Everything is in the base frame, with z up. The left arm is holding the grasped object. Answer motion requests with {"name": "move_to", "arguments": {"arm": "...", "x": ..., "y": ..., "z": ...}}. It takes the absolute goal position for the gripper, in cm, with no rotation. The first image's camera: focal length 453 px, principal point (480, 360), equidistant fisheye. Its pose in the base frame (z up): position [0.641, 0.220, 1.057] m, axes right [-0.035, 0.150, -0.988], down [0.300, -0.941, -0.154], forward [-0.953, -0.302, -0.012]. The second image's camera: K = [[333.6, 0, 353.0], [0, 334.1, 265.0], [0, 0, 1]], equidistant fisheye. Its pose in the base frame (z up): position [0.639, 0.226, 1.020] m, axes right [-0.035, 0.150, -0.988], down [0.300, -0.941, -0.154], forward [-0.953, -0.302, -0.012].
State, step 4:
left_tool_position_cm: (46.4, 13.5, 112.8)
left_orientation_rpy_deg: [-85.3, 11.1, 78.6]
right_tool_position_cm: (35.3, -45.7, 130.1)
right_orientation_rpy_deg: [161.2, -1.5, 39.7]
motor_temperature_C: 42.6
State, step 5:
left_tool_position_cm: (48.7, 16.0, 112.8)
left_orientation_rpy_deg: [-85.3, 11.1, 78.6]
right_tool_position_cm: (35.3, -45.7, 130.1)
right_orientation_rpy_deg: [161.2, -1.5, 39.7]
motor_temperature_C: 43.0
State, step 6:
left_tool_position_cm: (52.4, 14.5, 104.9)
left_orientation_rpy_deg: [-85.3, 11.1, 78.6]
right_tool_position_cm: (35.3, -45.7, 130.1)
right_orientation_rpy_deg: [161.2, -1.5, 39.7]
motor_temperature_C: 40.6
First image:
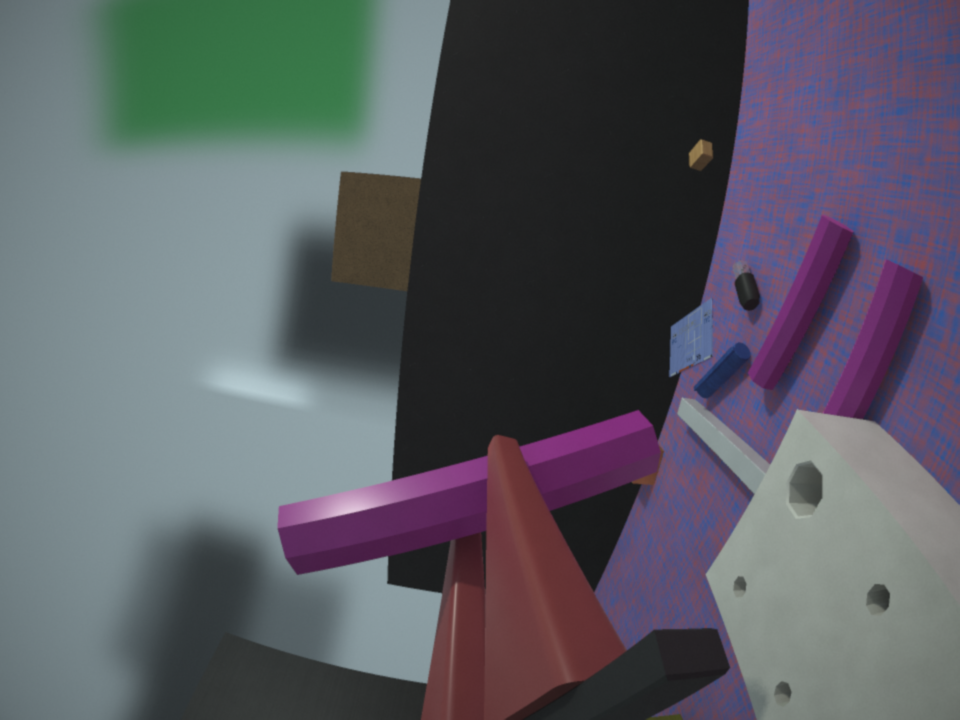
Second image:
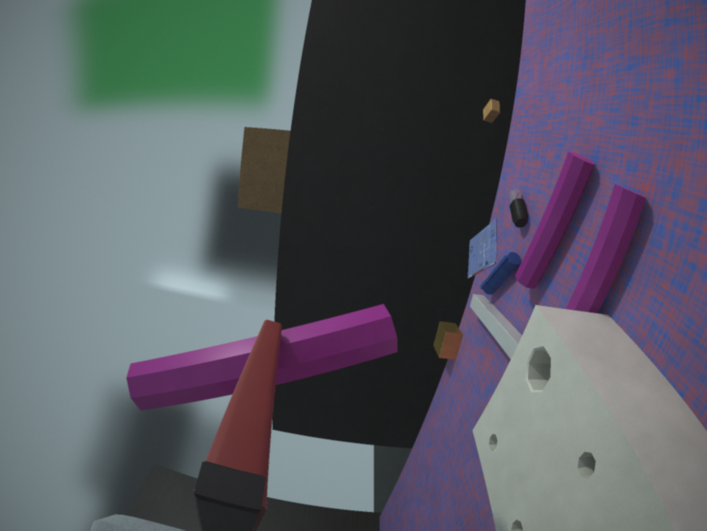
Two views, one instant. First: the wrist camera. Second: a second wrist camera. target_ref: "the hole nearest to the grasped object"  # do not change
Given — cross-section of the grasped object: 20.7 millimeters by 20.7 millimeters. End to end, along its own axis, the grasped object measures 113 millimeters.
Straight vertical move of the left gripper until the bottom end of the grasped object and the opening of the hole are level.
{"name": "move_to", "arguments": {"arm": "left", "x": 52.4, "y": 14.5, "z": 96.7}}

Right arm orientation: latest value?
[161.2, -1.5, 39.7]

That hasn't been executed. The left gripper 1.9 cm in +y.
{"name": "move_to", "arguments": {"arm": "left", "x": 52.4, "y": 16.4, "z": 104.9}}
